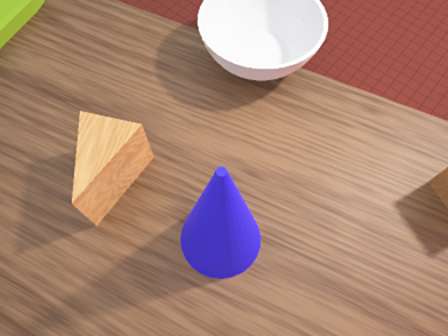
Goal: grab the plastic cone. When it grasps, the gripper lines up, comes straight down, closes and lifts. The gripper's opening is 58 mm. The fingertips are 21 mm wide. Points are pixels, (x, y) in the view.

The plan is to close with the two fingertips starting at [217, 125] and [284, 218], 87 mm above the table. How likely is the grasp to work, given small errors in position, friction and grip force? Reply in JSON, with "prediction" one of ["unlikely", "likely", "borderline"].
{"prediction": "unlikely"}
